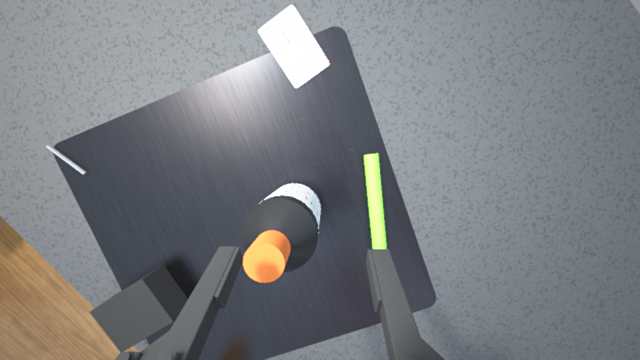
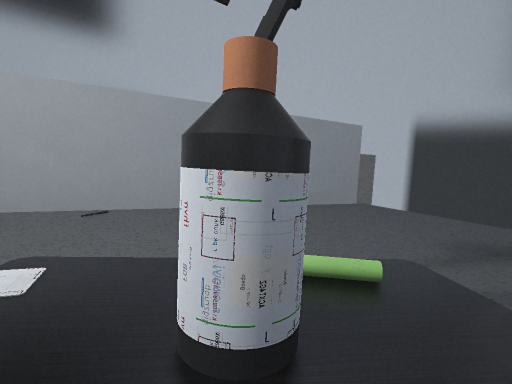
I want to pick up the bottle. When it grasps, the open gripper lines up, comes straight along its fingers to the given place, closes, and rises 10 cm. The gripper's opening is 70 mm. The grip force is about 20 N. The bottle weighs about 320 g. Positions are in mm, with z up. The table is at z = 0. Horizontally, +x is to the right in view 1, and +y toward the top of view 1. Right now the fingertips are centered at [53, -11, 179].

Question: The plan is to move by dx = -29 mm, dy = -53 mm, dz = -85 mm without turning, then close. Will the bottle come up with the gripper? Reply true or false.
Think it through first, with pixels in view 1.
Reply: Open fingertips: [248, 264] and [319, 266]
Their height above the table: 94 mm
Way in: clear.
The fingers overlap it by 5 mm from their tips.
They only catch its edge, so the first finger pushes it aside.
Answer: false

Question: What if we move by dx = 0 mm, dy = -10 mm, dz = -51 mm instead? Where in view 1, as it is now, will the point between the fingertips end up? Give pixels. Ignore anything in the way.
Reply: [310, 236]

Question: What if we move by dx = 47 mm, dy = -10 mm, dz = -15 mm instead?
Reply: [380, 259]

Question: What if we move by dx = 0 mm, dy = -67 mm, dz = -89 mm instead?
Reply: [313, 276]

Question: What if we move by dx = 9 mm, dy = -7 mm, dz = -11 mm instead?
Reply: [320, 256]
